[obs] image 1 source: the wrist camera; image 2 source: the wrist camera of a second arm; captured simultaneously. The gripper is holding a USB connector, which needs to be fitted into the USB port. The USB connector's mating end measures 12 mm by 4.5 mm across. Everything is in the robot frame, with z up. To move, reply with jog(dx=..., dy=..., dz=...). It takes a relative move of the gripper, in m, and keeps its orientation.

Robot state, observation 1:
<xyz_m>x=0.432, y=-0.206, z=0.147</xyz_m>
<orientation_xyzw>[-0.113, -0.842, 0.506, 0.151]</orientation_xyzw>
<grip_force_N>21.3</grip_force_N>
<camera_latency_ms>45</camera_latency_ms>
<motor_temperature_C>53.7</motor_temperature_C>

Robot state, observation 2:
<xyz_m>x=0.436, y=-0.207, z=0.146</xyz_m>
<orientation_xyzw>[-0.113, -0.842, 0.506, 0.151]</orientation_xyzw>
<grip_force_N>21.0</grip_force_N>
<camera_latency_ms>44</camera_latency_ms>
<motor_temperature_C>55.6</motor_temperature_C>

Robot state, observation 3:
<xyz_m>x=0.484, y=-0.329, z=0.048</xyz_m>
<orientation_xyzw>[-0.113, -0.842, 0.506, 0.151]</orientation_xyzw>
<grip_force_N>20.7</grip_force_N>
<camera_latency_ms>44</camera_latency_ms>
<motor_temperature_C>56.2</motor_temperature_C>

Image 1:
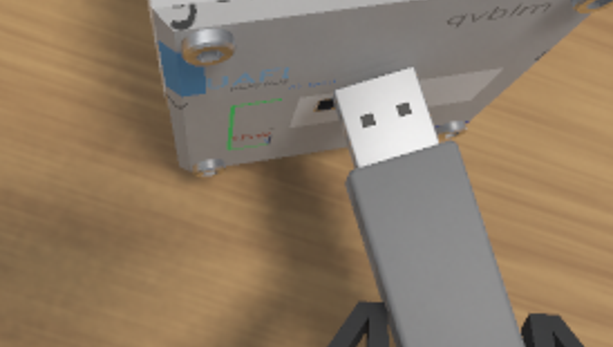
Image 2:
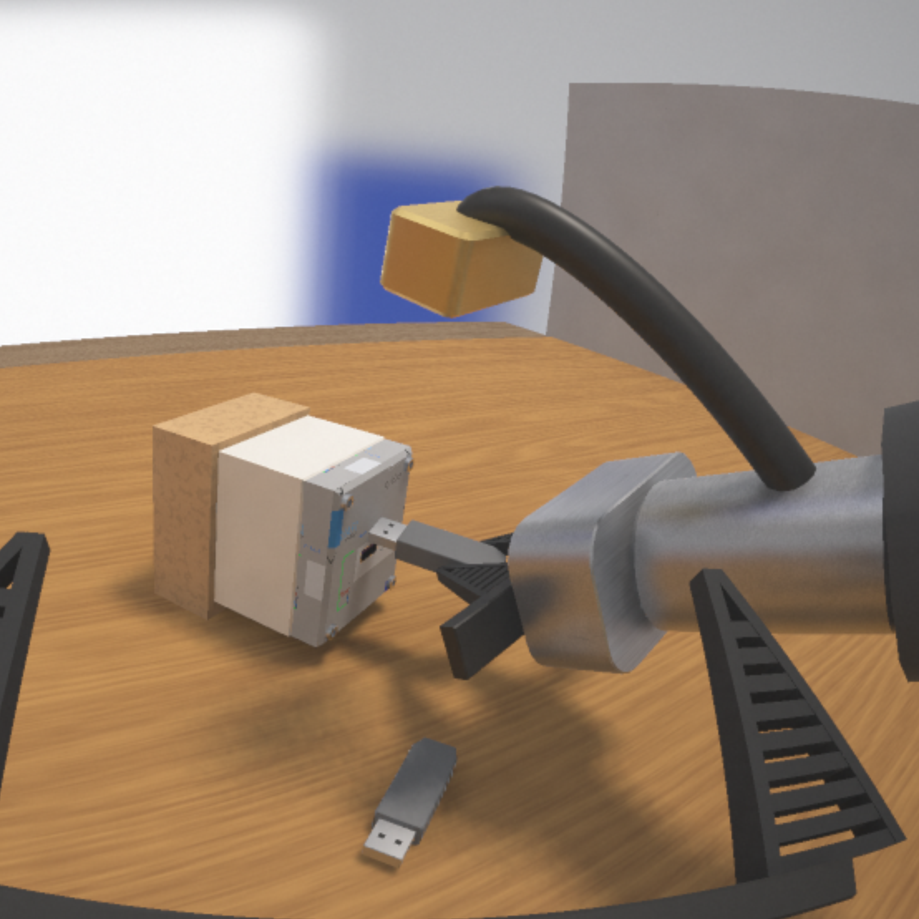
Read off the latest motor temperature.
56.2 C
